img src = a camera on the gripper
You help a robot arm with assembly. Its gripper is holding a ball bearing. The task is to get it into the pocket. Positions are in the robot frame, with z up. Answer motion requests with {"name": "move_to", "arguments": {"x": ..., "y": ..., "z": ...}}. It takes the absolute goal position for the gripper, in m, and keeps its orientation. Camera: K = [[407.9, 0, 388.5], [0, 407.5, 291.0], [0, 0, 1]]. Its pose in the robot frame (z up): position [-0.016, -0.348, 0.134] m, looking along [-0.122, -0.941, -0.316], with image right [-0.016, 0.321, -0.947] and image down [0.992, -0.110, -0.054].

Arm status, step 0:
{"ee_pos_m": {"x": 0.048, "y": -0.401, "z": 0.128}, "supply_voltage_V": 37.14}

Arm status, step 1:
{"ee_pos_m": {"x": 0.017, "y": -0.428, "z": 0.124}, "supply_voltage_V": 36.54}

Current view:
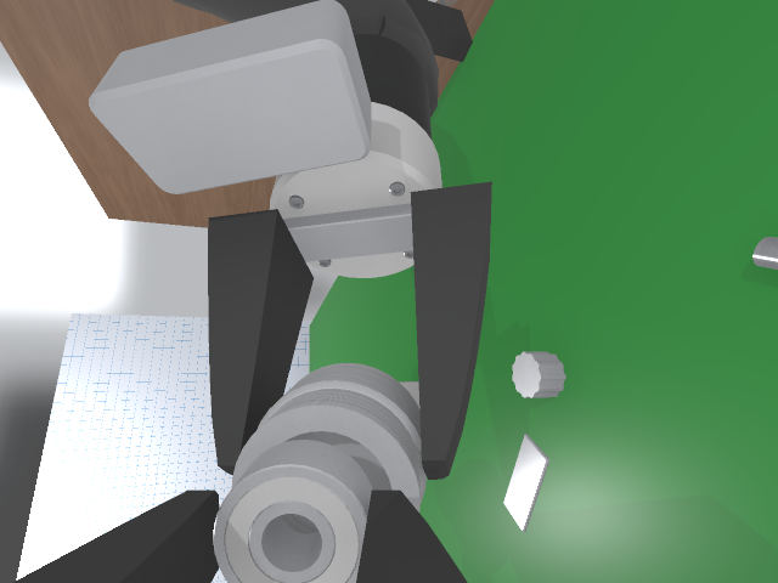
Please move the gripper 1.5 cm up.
{"name": "move_to", "arguments": {"x": 0.017, "y": -0.428, "z": 0.139}}
